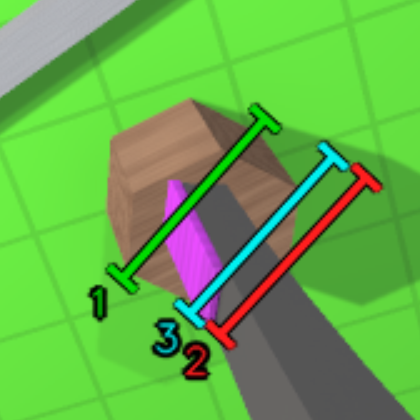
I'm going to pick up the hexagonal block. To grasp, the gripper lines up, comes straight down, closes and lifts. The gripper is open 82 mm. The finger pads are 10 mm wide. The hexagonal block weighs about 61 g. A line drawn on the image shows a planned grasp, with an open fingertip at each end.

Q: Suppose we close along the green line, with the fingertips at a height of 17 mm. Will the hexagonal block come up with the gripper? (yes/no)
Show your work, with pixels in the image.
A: Open fingertips: (122, 278) and (265, 118)
Way in: clear.
The fingers overlap it by 20 mm from their tips.
Width at the pads: 56 mm
Once gripped, the pads press on it head-on.
Weight: about 61 g
Center of mass: (196, 200), 1 mm horizontally from the middle of where it's gripped
The pads can hold that.
Answer: yes
